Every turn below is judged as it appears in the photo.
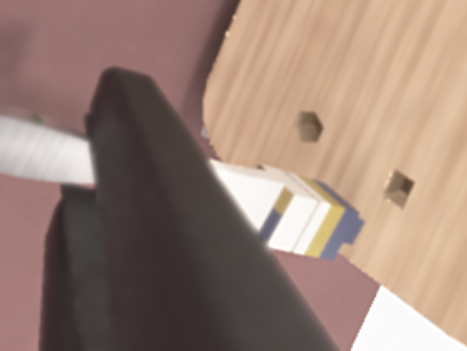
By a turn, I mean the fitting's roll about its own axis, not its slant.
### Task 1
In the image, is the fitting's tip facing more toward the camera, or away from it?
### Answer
away
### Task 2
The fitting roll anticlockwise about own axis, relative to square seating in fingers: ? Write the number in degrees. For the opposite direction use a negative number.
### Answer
-1
